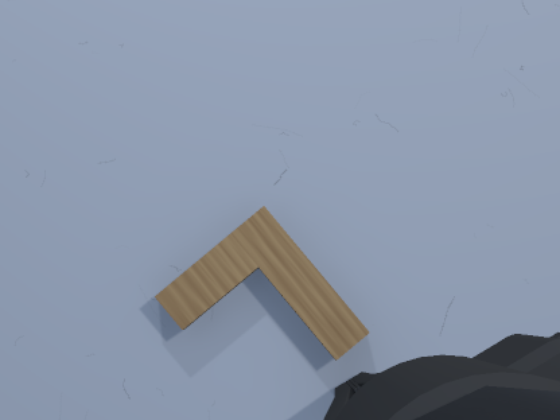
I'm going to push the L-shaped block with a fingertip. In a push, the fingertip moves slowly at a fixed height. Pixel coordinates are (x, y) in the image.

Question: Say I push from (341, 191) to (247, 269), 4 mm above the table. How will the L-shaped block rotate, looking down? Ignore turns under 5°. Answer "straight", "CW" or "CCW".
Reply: CCW
